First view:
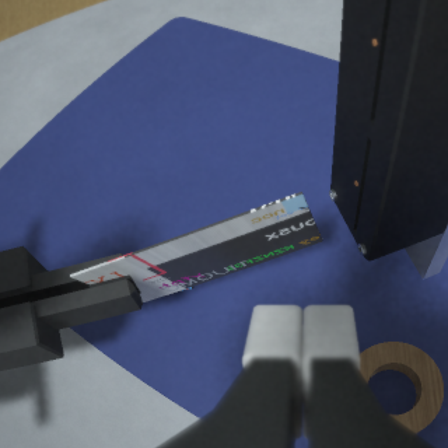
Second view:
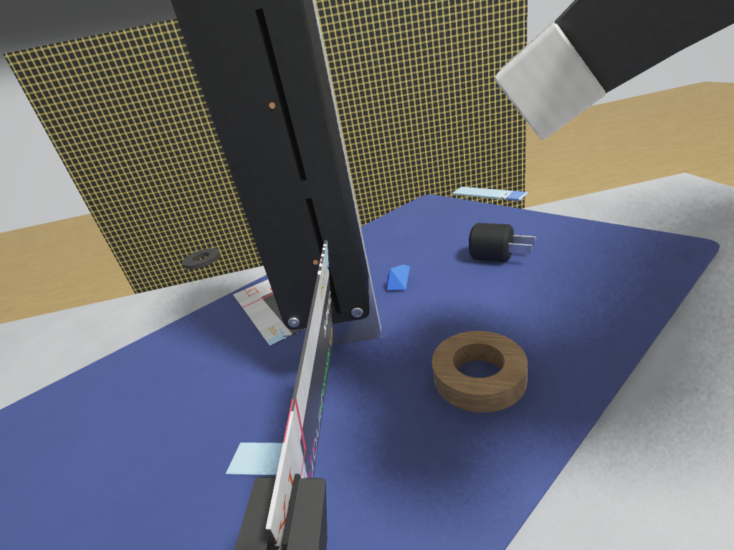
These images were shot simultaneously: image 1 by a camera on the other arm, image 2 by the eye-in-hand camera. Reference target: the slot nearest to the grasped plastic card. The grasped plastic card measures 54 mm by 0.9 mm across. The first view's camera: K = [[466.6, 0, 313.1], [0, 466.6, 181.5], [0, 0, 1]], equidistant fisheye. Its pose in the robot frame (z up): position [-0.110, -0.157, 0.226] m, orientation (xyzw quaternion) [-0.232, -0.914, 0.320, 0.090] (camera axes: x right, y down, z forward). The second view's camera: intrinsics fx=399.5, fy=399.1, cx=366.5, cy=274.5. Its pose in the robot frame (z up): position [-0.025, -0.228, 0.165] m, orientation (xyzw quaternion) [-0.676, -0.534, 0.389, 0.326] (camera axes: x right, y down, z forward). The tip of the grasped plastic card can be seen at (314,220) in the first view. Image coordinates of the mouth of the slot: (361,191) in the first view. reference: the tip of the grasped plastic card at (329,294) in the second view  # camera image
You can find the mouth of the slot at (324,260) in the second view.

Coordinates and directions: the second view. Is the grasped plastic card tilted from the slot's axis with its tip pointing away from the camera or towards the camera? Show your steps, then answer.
Tip at (329,294)
50 mm back along its center line: (309,416)
If it were straight, that would be at (317,390)
The difference has a component of 30.6 px away from the camera
At about 2.49 px/mm, that's 30.6 / 2.49 = 12.3 mm
Its tail end leans asin(12.3 / 50) = 14° that way, so its tip points towards the camera
Answer: Towards
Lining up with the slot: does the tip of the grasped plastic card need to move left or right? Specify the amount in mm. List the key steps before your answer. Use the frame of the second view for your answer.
Tip at (329,294), slot at (324,260)
Gap along the axis ≈ 19.5 mm
Pushed straight in, it lands at (332,270)
Its miss has a component of 9.1 px right
Scale that way ≈ 2.36 px/mm
Offset = 9.1 / 2.36 = 3.9 mm
Answer: Left, 3.9 mm
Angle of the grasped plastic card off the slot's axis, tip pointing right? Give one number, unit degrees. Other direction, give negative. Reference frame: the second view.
1
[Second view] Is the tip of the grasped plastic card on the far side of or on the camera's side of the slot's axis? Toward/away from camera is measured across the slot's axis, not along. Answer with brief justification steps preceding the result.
The second view: tip at (329,294), slot at (324,260)
The first view: tip at (314,220), slot at (361,191)
Let g be the gap along the axis, d the offset away from the second view's camera, and s the offset to the right in the second view
s ≈ 3.8 mm
In the second view it looks 12.7 mm out along the axis: 0.46 g + 0.89 d - 0.02 s = 12.7
In the first view it looks 19.5 mm out along the axis: 0.94 g + 0.33 d - 0.08 s = 19.5
Solving: g = 19.6 mm, d = 4.2 mm
Answer: Far side
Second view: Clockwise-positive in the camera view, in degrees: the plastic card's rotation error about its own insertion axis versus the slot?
12°
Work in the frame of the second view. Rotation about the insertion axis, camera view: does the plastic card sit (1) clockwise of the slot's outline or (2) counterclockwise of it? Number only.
1
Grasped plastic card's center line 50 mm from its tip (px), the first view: (188,264)
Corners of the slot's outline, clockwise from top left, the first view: (367,136), (371,141), (356,234), (353,229)
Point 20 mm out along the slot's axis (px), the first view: (311,207)
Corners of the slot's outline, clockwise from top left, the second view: (305,198), (311,197), (341,313), (336,314)
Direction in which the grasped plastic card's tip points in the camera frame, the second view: [0.05, -0.68, 0.73]
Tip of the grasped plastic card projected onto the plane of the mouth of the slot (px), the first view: (362,204)
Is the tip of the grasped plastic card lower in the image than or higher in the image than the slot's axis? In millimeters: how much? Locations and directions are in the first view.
Lower, 4.6 mm
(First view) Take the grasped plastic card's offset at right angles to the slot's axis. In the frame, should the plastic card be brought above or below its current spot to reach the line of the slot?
Above
